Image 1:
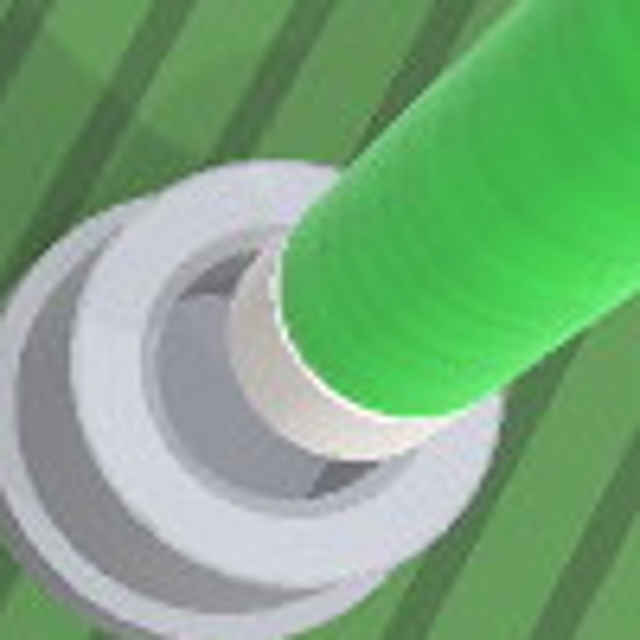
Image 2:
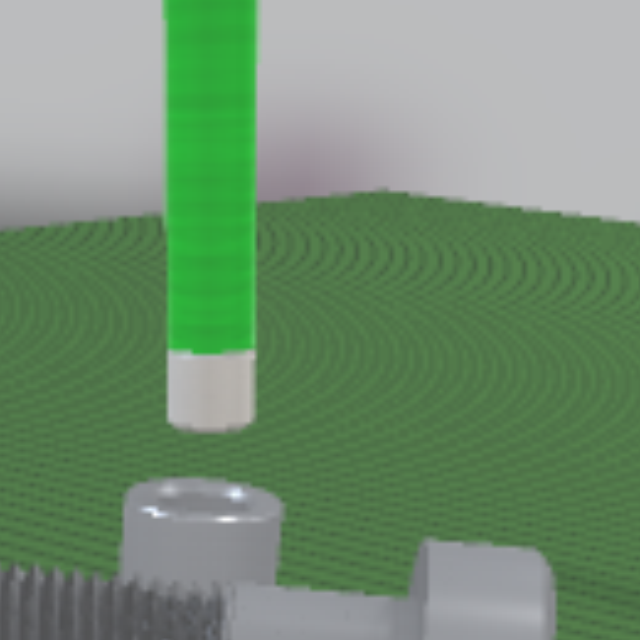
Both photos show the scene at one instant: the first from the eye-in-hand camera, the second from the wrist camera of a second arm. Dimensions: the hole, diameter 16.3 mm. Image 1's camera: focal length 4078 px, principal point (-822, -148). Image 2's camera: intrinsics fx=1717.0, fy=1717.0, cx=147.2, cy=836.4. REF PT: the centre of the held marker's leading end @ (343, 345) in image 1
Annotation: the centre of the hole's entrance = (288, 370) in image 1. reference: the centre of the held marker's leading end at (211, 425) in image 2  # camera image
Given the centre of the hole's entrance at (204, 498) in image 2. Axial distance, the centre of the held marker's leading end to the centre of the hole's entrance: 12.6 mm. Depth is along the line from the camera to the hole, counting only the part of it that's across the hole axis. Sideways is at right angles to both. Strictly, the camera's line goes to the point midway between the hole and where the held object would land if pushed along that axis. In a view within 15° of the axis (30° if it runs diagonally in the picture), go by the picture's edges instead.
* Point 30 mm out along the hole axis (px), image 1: (408, 300)
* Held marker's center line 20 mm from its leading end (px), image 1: (437, 267)
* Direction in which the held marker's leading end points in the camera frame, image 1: [0.00, 0.34, 0.94]
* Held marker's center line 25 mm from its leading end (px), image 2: (211, 273)
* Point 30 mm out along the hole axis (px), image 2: (218, 321)
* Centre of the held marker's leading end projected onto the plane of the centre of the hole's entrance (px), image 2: (205, 497)
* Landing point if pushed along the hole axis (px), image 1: (295, 372)

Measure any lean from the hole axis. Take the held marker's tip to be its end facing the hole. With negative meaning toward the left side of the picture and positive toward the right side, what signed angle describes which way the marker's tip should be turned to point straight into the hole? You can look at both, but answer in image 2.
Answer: -4.9°

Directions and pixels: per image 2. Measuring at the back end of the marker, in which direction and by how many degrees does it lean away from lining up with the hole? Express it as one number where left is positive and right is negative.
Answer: +4.9°

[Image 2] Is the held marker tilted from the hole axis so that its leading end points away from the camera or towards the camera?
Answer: Towards

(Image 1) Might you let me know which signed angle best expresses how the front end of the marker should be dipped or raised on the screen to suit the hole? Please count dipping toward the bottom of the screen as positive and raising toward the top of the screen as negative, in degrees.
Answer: -3.3°

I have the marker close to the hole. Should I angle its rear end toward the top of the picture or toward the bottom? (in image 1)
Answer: Bottom
